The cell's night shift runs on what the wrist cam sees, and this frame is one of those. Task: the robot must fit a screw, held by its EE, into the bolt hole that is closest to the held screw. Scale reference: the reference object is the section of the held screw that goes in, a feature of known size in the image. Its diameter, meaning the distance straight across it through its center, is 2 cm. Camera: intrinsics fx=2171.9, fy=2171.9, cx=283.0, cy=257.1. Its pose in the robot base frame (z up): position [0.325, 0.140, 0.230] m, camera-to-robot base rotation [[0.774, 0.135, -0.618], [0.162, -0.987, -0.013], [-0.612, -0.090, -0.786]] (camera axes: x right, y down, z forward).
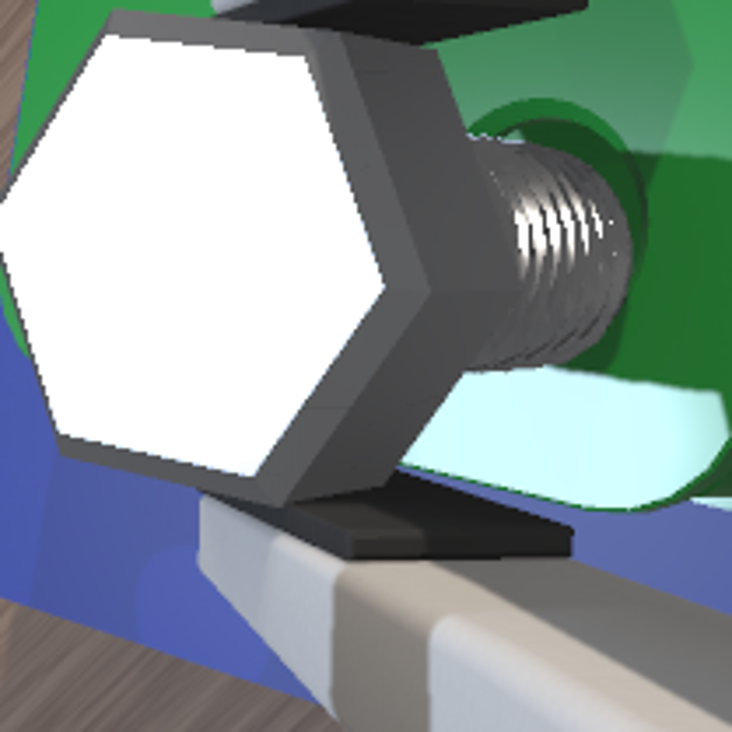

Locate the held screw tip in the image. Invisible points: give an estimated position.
[532, 255]
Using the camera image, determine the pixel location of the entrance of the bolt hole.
[530, 229]
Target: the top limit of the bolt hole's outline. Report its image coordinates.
[551, 115]
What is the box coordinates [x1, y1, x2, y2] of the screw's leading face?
[441, 152, 628, 358]
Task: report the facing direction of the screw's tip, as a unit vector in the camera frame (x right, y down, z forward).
[0.52, 0.00, 0.85]
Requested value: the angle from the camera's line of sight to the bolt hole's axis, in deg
32°
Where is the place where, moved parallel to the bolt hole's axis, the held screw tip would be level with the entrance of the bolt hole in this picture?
[546, 258]
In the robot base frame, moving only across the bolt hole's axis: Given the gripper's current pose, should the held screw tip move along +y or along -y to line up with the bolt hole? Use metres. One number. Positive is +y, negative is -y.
+0.002
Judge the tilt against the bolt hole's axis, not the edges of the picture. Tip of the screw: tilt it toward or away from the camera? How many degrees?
Toward, 7°
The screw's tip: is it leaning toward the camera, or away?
away
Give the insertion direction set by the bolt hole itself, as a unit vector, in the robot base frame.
[0.00, 0.00, -1.00]
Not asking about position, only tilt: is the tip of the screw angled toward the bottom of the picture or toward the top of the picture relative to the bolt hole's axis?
up
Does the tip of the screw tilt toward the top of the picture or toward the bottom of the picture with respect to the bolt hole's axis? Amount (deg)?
up, 4°
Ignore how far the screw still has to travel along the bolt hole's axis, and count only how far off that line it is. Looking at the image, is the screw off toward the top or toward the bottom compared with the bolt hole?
It's off toward the bottom of the image.
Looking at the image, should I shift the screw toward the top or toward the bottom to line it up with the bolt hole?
Shift it toward the top of the image.
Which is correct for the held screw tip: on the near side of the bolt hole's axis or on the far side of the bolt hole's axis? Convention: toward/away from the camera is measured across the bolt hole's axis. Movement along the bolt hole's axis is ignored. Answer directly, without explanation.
near side
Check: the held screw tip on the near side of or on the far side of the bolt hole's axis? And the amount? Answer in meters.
near side, 0.002 m
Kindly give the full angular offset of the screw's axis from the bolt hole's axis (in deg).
8°
